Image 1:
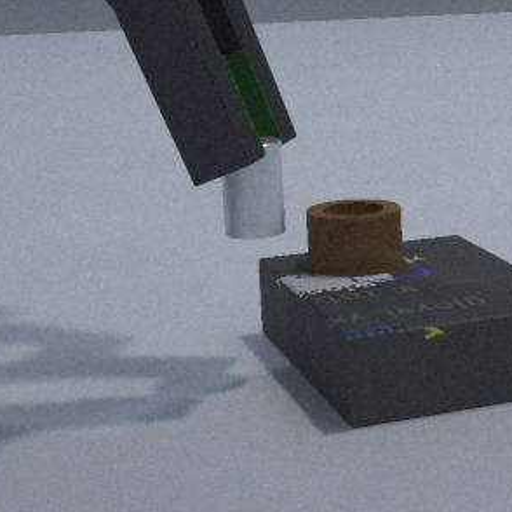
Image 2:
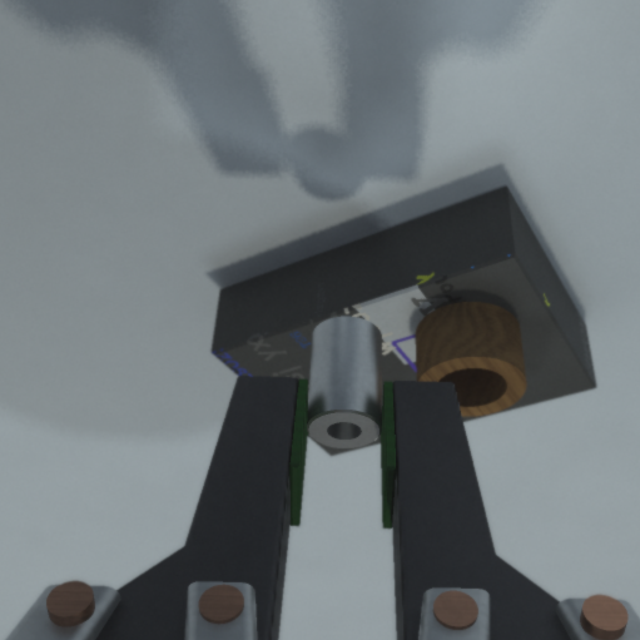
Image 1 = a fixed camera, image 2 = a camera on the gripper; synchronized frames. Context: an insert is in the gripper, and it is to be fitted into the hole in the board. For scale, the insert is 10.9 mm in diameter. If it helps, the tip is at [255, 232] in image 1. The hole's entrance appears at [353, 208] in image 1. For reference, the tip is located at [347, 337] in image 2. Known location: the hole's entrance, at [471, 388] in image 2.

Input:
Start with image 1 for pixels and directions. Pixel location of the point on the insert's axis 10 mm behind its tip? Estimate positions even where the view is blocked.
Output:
[252, 178]
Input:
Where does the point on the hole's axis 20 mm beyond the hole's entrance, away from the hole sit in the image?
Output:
[349, 106]
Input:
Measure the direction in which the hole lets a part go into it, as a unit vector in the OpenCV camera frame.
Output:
[0.03, 0.98, 0.19]
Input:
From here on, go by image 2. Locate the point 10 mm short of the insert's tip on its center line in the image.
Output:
[345, 391]
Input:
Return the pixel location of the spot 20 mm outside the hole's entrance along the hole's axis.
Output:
[479, 496]
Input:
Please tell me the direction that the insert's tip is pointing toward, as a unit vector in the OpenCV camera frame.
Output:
[0.01, -0.79, 0.61]
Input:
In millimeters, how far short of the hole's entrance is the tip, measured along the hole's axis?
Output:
0 mm
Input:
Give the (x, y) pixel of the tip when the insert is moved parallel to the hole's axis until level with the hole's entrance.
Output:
[347, 336]
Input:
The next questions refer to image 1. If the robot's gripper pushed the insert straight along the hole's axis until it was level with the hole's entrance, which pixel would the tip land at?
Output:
[255, 233]
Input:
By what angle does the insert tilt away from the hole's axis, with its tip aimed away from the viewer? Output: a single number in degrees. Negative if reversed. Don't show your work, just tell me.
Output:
0.0
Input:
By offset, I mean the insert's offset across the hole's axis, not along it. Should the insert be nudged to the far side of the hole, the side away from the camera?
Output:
Yes
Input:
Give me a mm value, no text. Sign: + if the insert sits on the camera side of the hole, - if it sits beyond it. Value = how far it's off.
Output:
17
